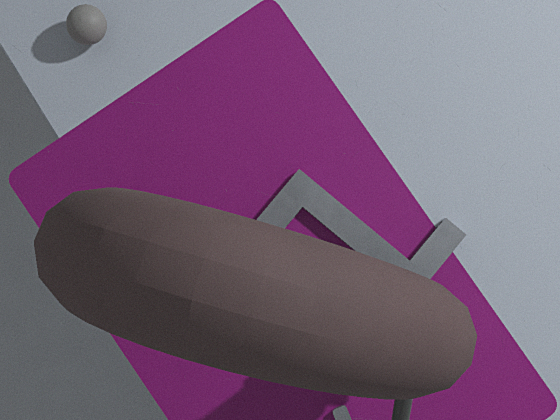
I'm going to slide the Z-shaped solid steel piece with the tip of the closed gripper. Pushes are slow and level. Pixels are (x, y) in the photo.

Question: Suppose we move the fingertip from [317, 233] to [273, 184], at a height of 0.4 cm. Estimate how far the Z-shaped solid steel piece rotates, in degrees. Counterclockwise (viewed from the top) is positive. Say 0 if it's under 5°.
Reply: -9
